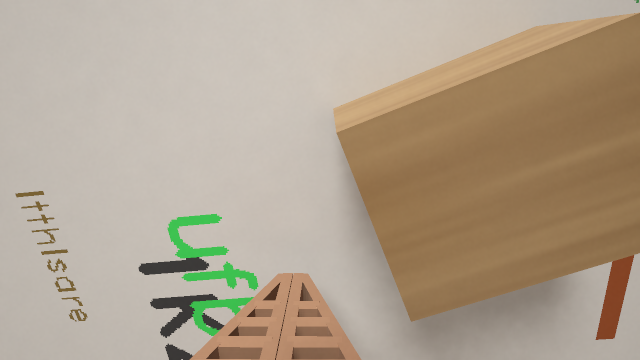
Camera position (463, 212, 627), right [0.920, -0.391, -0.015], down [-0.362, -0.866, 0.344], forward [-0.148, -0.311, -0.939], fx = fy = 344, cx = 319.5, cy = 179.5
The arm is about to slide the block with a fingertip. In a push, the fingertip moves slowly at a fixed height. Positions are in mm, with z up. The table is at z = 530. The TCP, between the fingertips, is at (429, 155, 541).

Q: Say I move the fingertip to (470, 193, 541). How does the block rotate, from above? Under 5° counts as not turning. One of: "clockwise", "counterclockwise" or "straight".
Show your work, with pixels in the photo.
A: The push goes from (293, 283) to (380, 116).
In the photo, it goes mostly up.
The center of mass is at (475, 168). Projected to the push's height, it's at (467, 162).
The push's line passes left of the center of mass.
Pushing up, left of the center of mass, turns it clockwise.
Answer: clockwise

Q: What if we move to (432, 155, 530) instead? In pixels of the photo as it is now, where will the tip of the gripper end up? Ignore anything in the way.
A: (304, 261)

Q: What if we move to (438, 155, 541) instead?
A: (322, 273)

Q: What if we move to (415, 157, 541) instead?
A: (249, 293)

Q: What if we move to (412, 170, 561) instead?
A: (195, 310)
